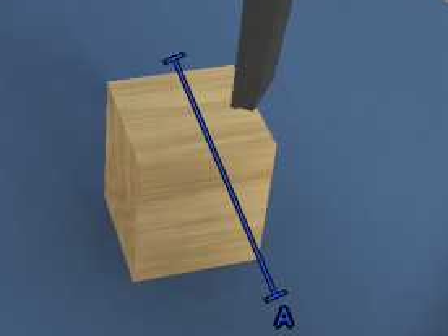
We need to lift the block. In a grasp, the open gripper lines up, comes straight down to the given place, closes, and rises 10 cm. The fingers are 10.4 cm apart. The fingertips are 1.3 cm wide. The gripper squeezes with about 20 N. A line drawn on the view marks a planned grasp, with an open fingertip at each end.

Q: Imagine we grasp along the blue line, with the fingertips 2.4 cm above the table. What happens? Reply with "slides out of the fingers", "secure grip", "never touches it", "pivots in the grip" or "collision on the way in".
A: secure grip
